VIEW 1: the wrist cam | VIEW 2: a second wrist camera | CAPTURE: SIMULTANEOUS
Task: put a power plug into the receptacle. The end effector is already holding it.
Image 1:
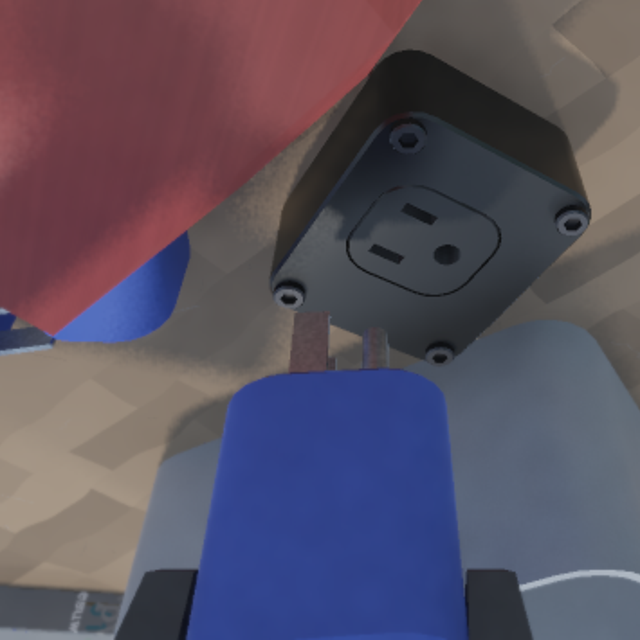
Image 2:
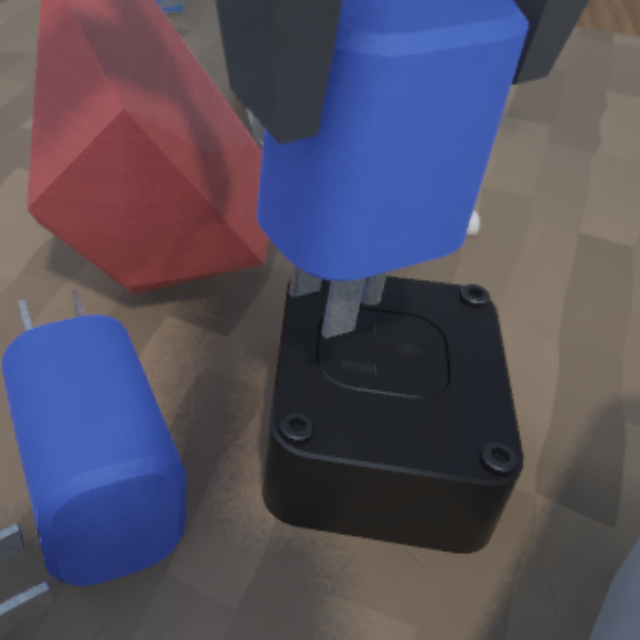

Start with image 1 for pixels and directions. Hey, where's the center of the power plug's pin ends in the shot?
(343, 335)
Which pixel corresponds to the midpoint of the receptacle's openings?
(423, 244)
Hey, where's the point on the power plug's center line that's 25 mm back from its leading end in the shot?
(339, 451)
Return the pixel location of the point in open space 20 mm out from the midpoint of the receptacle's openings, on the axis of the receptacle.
(426, 315)
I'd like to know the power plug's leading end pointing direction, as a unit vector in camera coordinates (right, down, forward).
[-0.06, -0.62, 0.78]
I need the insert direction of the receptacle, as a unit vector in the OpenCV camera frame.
[-0.04, -0.64, 0.77]
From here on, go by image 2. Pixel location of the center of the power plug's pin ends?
(342, 306)
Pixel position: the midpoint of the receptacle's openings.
(382, 349)
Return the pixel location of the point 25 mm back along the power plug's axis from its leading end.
(363, 200)
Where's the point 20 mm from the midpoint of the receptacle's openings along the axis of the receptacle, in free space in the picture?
(398, 281)
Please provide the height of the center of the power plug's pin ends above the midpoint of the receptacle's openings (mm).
21.2
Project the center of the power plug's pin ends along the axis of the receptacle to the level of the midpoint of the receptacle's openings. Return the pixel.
(329, 379)
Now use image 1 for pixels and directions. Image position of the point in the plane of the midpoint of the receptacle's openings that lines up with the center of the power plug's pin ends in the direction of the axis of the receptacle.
(348, 258)
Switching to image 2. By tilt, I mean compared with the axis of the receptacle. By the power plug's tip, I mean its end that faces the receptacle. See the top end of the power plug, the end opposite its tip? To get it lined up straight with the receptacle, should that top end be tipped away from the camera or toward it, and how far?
Toward the camera, 2 degrees.
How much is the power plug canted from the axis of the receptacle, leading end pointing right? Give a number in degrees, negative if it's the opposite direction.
0
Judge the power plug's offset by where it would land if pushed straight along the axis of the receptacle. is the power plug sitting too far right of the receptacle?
no
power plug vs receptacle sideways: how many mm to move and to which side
9.7 mm, right
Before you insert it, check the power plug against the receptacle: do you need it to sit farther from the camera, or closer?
Farther
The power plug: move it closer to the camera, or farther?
Farther
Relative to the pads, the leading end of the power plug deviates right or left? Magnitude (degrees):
4° left
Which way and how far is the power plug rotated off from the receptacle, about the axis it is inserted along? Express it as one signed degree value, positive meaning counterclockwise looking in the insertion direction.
+33°
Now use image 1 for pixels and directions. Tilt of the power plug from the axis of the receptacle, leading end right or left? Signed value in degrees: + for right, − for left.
-1
